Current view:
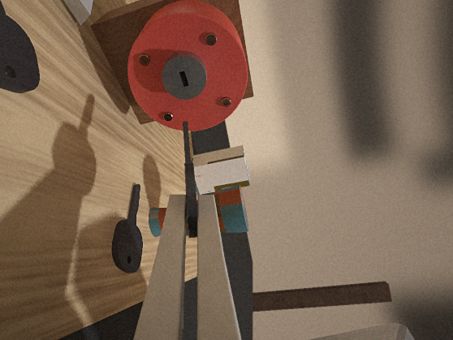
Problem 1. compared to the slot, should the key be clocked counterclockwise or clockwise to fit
counterclockwise
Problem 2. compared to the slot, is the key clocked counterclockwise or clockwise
clockwise
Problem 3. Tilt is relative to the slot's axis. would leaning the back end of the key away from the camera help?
no
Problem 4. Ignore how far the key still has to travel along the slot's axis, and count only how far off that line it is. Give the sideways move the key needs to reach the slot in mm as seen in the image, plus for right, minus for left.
-3.4 mm
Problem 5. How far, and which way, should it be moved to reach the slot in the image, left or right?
3.4 mm left
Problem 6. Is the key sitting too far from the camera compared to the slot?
Yes
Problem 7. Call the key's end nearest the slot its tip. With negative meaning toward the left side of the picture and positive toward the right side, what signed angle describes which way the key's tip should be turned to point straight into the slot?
+8°
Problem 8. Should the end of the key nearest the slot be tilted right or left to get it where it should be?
right
